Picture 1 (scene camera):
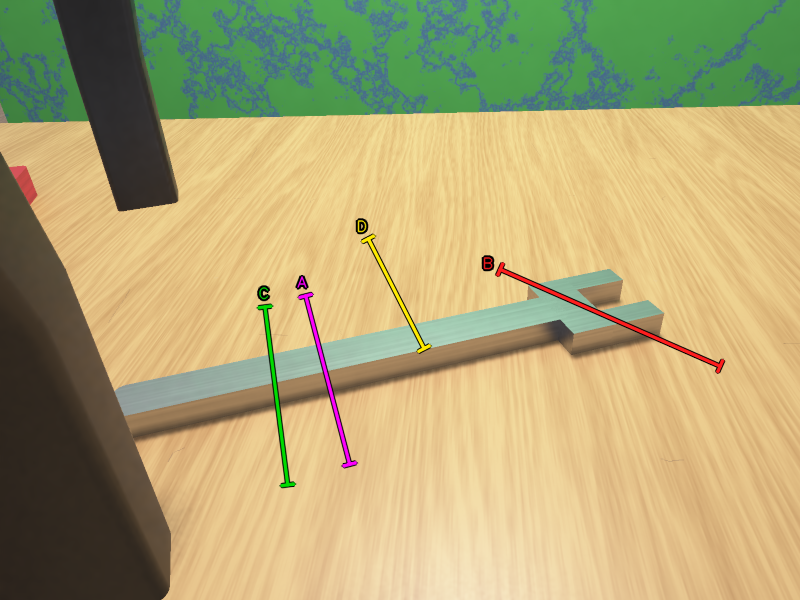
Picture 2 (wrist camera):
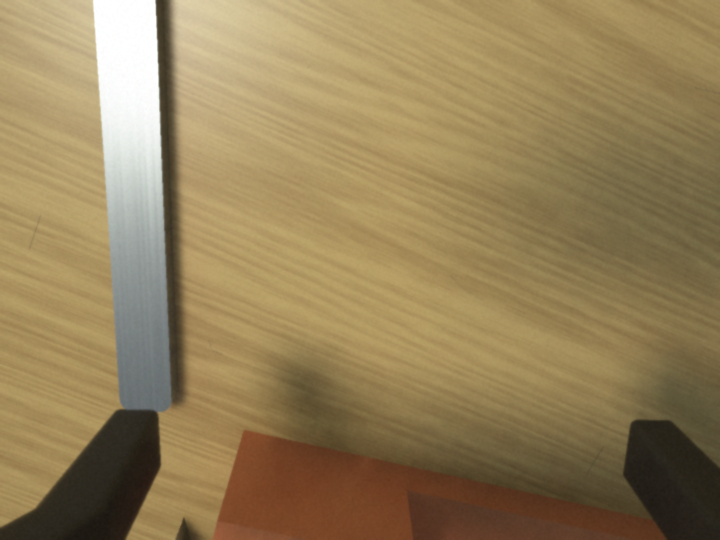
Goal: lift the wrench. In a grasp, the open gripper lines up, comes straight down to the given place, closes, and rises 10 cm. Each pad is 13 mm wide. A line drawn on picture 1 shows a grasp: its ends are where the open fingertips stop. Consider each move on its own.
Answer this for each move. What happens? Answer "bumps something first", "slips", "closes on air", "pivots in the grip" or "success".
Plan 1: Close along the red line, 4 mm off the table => pivots in the grip
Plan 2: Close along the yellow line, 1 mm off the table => bumps something first
